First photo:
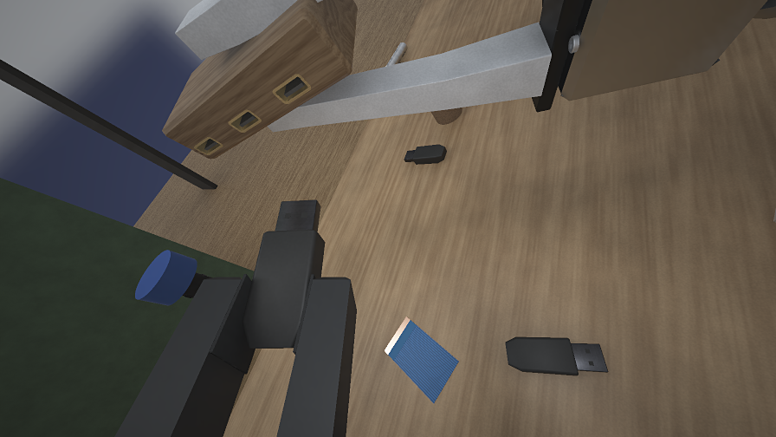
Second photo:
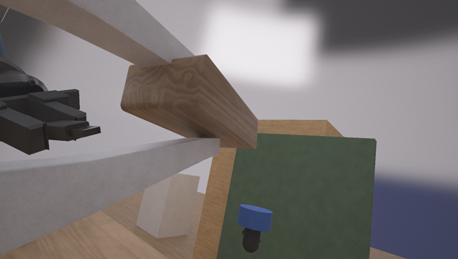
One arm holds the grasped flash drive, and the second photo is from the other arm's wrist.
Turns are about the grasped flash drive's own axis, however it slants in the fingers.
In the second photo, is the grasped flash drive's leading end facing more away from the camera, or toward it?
toward
